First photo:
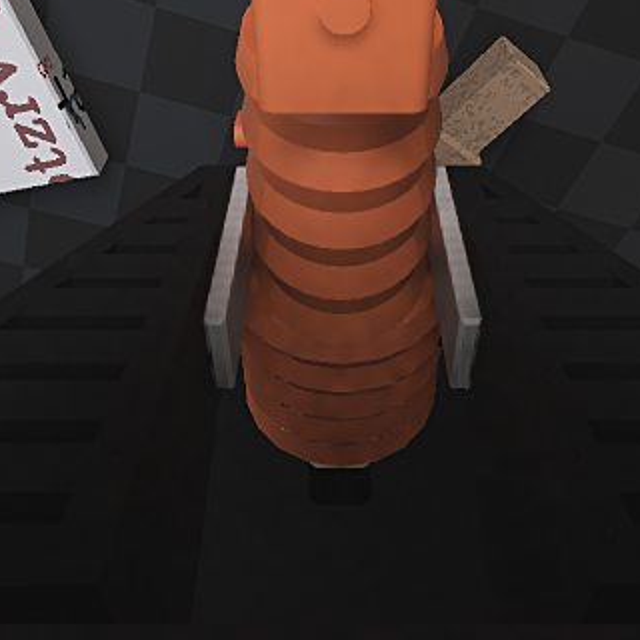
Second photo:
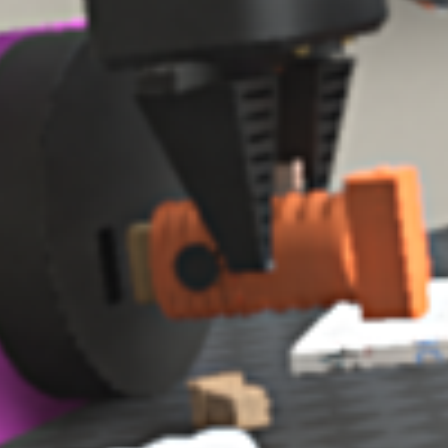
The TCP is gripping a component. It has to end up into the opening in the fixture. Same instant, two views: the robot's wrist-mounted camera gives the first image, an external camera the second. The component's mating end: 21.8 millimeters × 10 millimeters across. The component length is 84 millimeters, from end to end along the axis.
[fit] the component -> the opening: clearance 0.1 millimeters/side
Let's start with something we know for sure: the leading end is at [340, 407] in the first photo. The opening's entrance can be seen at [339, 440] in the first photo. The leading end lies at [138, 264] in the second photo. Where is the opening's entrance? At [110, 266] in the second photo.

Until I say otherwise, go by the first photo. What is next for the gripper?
It's lined up and straight, so guide it straight in.
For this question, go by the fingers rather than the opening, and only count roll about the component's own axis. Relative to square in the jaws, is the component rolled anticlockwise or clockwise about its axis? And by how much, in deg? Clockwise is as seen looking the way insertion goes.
0.0 degrees
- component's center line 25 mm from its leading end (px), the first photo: [340, 300]
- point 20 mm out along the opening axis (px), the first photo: [340, 365]
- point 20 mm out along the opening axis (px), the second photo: [173, 261]
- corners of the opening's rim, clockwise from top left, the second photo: [96, 230], [113, 225], [124, 301], [106, 307]
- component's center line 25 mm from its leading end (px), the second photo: [218, 258]
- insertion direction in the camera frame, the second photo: [-0.92, 0.06, 0.38]
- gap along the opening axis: 9.2 mm
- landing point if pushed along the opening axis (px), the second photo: [110, 266]
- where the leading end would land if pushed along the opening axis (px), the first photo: [339, 440]
